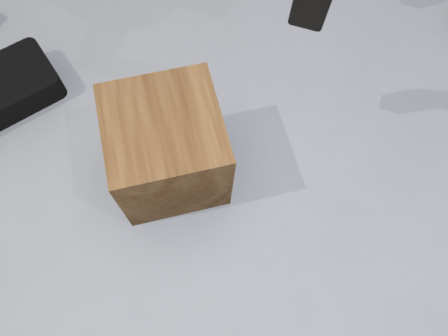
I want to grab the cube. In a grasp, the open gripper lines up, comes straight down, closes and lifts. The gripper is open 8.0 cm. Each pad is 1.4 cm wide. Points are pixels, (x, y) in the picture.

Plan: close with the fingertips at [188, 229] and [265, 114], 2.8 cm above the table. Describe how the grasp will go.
It slips out as the fingers close.
